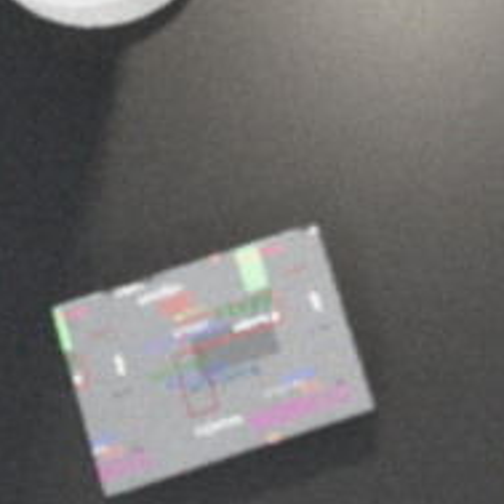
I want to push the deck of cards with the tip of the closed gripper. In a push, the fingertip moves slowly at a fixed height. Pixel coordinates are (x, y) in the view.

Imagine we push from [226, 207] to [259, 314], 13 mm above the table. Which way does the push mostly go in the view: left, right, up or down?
down

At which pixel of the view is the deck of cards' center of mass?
[218, 359]

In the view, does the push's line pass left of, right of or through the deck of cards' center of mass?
Right of it

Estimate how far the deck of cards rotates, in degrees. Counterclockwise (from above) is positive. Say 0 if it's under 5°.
-25
